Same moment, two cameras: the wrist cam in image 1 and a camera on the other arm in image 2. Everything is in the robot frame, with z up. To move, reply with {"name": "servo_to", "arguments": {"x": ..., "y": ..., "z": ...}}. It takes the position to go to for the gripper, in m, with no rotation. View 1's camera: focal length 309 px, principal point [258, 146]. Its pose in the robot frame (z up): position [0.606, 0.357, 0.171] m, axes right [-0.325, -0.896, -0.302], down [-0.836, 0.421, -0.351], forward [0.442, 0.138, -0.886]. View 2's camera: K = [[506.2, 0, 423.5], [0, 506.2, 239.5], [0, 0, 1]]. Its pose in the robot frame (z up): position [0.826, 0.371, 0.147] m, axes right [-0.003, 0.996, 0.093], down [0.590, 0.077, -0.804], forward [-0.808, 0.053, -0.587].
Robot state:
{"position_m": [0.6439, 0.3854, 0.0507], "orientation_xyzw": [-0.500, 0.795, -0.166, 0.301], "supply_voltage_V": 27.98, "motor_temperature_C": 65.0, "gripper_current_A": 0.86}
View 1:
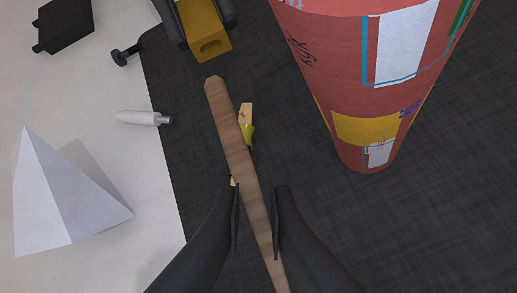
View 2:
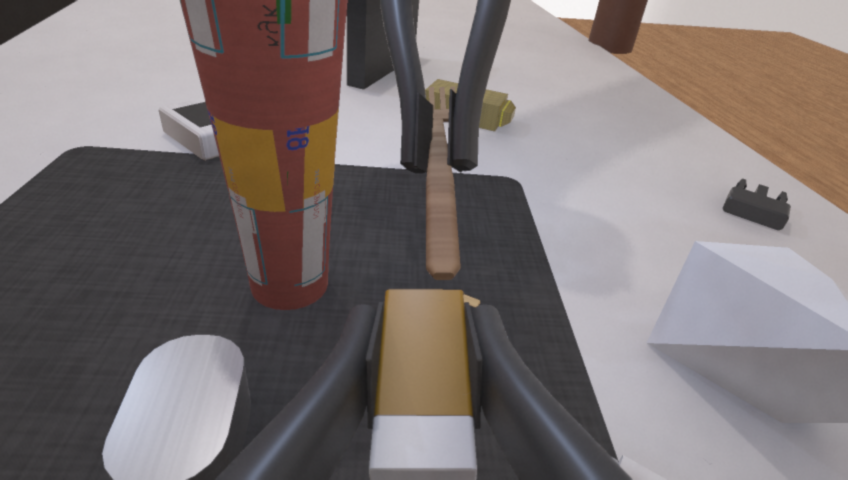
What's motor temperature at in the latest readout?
65.0 C
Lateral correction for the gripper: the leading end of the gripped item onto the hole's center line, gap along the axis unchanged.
{"name": "servo_to", "arguments": {"x": 0.6440, "y": 0.3796, "z": 0.0536}}
